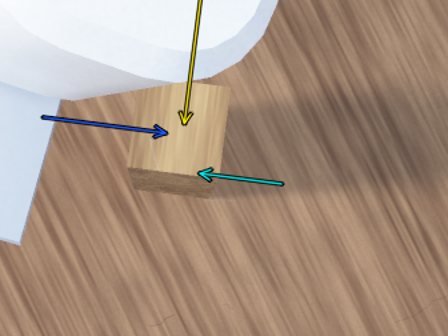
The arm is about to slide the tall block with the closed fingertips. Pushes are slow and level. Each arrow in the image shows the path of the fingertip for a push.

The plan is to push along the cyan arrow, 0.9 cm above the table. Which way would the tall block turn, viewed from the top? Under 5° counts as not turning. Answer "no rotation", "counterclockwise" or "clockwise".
clockwise
